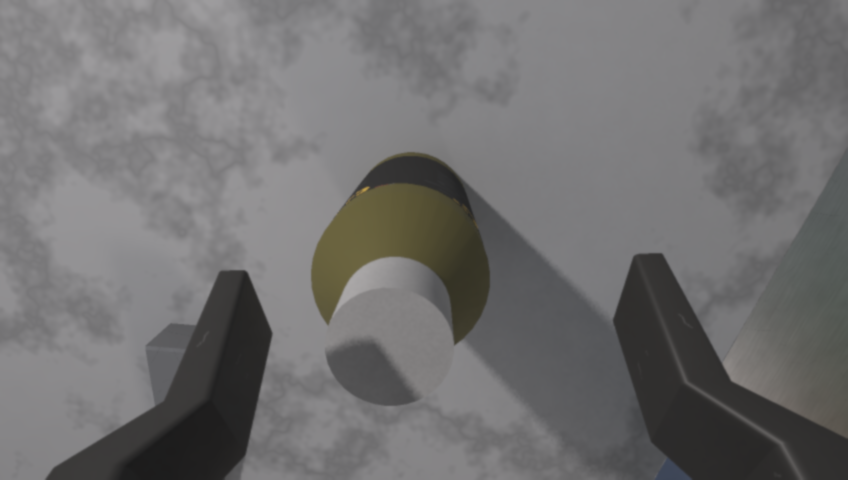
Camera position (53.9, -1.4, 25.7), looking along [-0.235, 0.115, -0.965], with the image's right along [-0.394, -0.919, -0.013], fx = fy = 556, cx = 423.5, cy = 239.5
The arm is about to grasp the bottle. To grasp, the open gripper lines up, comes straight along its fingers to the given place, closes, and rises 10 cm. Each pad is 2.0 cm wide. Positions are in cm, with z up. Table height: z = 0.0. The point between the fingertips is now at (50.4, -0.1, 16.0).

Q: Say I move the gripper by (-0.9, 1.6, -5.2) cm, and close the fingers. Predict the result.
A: It's held firmly, and lifts cleanly.

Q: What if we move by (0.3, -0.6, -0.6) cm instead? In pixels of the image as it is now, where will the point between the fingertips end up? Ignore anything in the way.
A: (460, 263)

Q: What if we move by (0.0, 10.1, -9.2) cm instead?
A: (180, 307)
